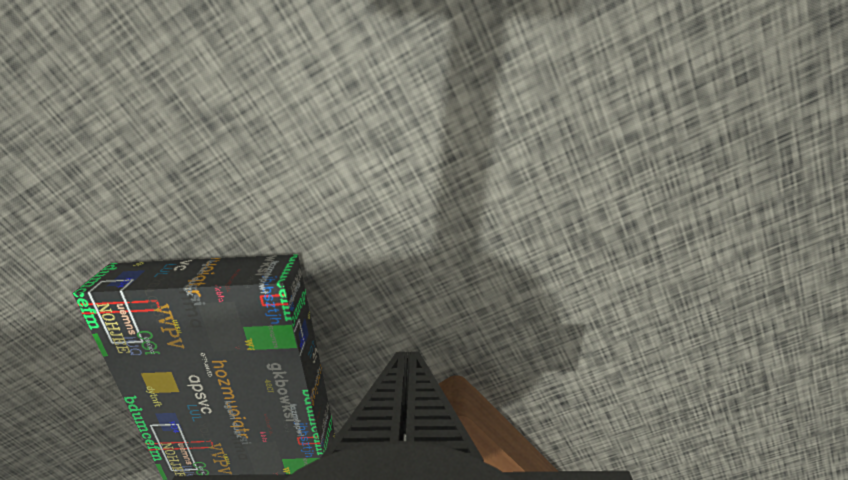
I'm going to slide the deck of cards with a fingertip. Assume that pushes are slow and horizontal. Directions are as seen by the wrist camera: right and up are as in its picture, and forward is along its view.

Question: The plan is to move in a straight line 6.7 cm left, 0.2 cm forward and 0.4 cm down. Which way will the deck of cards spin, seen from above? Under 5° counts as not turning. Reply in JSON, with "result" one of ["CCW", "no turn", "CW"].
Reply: {"result": "no turn"}

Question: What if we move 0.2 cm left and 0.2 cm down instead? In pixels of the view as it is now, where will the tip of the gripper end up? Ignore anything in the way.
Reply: [402, 371]

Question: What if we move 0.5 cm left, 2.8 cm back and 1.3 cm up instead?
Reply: [386, 347]

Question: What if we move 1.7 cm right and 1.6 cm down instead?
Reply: [454, 410]

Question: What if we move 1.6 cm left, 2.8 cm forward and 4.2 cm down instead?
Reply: [371, 449]
